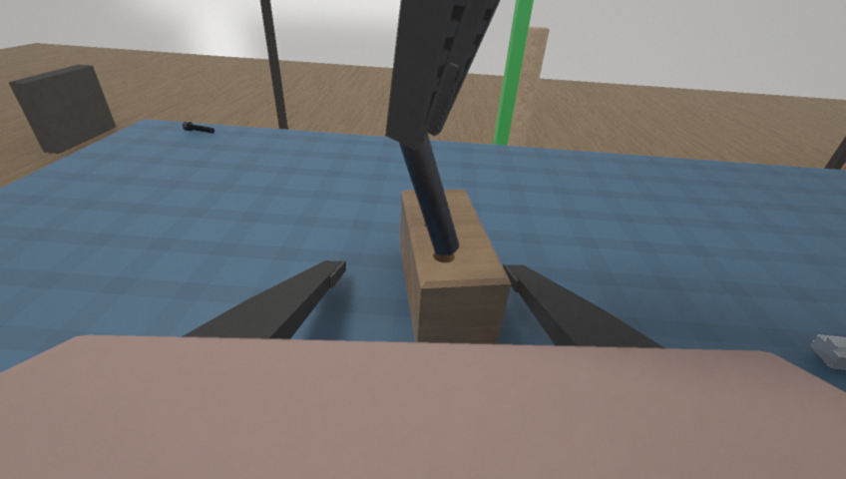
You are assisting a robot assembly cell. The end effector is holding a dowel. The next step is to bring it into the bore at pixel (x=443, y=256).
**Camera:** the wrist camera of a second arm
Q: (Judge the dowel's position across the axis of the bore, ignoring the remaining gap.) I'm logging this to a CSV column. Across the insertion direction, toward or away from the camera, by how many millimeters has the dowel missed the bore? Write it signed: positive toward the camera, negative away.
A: 26.2
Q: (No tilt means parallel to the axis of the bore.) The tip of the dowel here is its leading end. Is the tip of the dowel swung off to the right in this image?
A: Yes.
